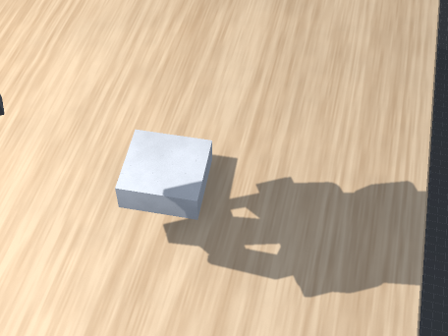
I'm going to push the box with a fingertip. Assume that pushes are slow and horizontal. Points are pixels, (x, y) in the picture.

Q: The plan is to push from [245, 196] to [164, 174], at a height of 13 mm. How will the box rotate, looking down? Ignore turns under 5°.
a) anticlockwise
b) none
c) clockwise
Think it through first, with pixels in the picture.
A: In the picture, it goes mostly left.
The center of mass is at [165, 173].
The push's line passes through the center of mass.
Pushing left, through the center of mass, slides it with almost no turn.
Answer: b
